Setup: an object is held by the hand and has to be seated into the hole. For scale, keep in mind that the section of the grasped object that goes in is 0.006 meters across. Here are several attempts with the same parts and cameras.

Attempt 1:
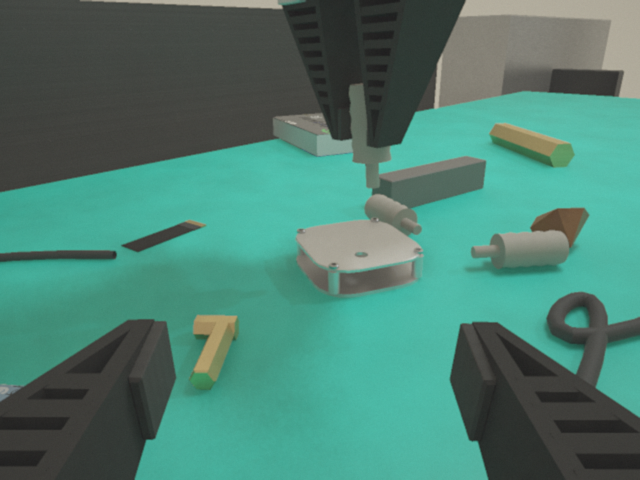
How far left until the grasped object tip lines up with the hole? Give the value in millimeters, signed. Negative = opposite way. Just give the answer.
4.3

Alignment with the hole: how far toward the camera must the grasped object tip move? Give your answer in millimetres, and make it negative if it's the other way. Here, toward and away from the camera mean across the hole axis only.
7.9

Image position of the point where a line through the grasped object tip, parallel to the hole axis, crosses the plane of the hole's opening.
(370, 248)

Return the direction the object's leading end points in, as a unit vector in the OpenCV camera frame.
[0.07, 0.94, 0.34]

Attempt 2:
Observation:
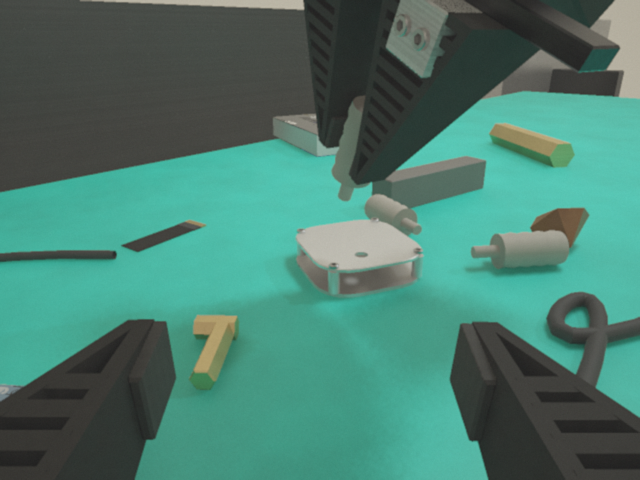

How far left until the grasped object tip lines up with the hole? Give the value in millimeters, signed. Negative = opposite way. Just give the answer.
-8.1

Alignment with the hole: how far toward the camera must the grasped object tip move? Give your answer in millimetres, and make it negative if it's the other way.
-1.5

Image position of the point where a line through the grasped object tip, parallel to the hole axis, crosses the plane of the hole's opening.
(343, 255)

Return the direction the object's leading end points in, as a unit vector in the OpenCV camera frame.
[-0.22, 0.70, 0.68]

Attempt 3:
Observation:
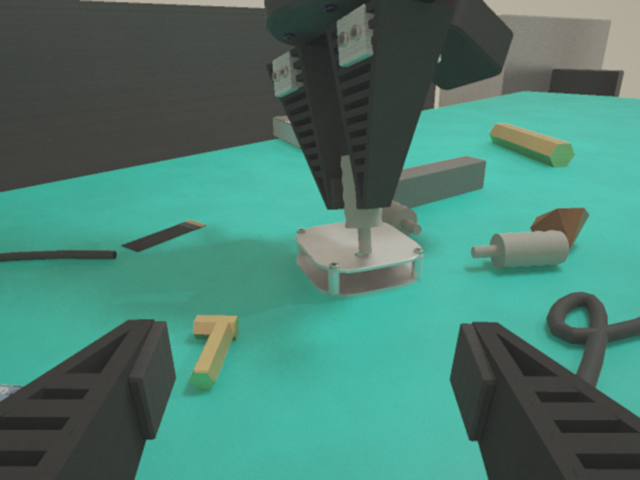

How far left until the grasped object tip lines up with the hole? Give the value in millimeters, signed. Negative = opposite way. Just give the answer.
1.9

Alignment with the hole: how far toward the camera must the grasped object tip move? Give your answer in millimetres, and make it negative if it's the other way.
-0.5

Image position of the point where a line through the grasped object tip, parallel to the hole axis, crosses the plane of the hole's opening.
(365, 255)

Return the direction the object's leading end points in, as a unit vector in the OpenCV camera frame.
[0.07, 0.99, 0.09]

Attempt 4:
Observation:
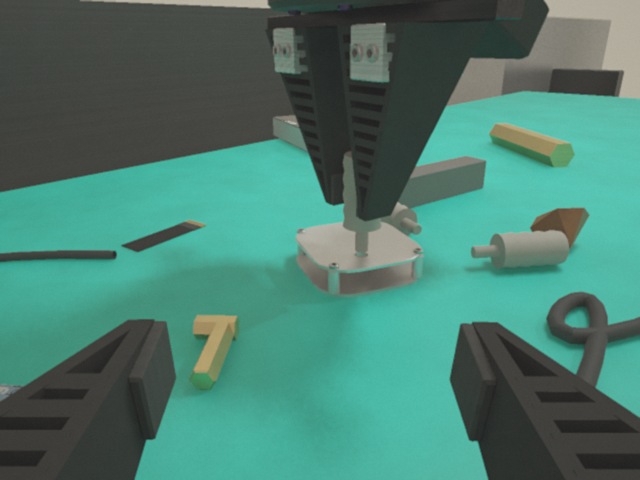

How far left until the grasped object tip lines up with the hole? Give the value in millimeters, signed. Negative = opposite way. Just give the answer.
0.0

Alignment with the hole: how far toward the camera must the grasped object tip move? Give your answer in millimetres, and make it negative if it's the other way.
0.0

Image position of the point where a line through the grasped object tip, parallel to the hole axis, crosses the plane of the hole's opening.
(361, 254)

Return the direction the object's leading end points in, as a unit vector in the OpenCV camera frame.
[0.01, 0.92, 0.38]

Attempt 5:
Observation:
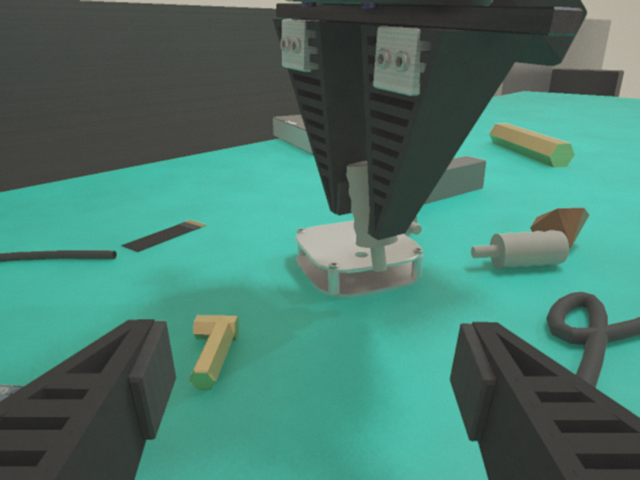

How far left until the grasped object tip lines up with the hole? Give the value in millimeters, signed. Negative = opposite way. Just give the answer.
8.2

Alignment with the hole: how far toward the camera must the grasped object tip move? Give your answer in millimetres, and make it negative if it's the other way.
-20.6

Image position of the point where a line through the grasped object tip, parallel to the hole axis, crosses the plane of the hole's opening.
(379, 275)

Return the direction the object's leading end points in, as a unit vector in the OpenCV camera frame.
[0.14, 0.96, 0.26]

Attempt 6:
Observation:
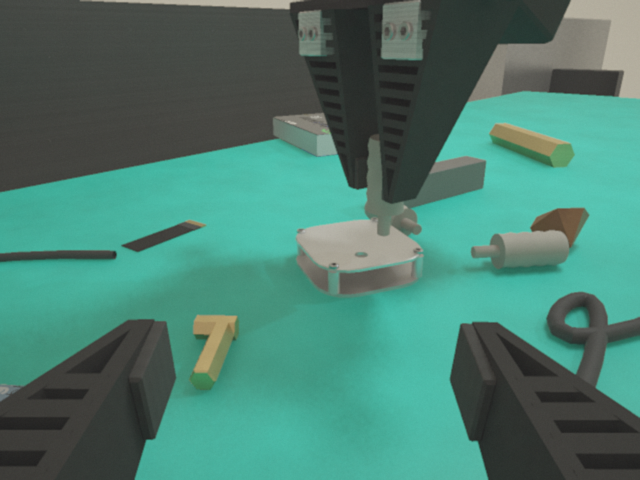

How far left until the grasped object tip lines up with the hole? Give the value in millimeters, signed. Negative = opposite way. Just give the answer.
9.6

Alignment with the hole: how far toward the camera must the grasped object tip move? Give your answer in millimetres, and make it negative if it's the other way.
5.1

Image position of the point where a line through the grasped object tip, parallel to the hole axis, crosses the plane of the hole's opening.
(382, 250)

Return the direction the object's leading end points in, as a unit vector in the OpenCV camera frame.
[0.00, 0.91, 0.42]

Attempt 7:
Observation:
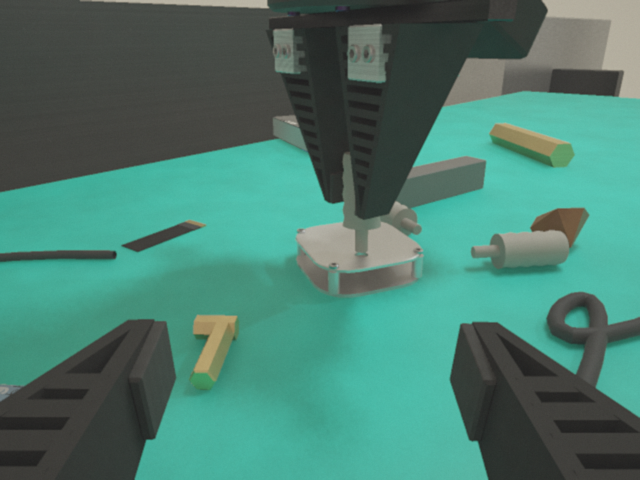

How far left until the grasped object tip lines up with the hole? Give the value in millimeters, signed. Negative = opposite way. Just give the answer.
-0.1

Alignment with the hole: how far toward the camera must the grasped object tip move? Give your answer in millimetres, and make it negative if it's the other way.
0.0

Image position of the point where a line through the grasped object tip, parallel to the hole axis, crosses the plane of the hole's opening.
(361, 254)

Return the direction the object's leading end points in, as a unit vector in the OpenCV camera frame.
[0.01, 0.96, 0.29]

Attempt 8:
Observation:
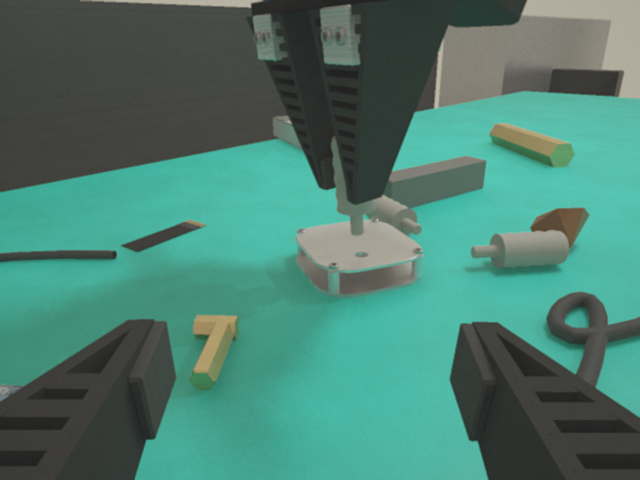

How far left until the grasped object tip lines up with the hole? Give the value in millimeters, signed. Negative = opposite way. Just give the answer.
-2.0

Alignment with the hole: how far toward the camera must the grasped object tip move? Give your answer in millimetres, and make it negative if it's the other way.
2.6

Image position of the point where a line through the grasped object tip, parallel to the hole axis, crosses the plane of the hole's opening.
(357, 252)

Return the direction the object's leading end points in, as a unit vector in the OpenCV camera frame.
[0.09, 0.90, 0.42]
